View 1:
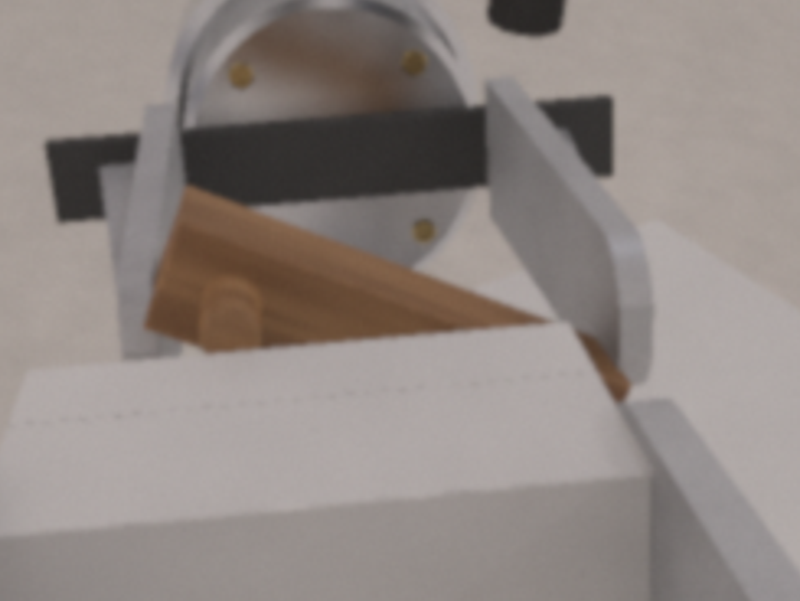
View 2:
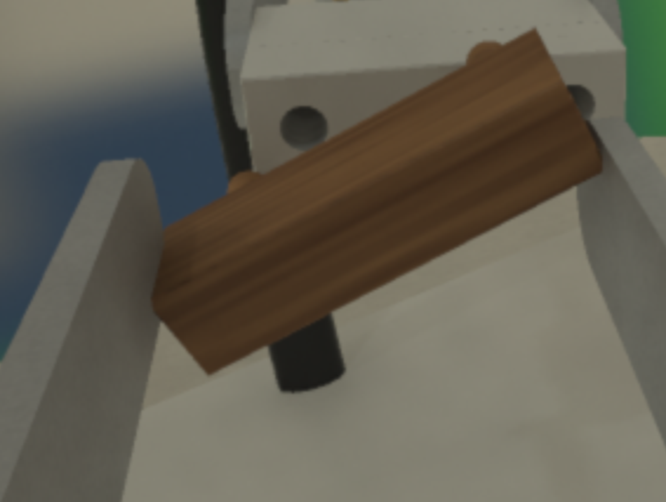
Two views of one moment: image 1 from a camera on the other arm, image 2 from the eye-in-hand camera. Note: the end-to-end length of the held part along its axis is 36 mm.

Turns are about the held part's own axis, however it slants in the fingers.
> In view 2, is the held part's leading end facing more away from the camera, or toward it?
away
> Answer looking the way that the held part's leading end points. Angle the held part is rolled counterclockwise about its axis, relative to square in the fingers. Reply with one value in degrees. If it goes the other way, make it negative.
25
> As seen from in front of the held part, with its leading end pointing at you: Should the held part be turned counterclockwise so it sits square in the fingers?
yes
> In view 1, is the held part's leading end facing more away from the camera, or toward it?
toward
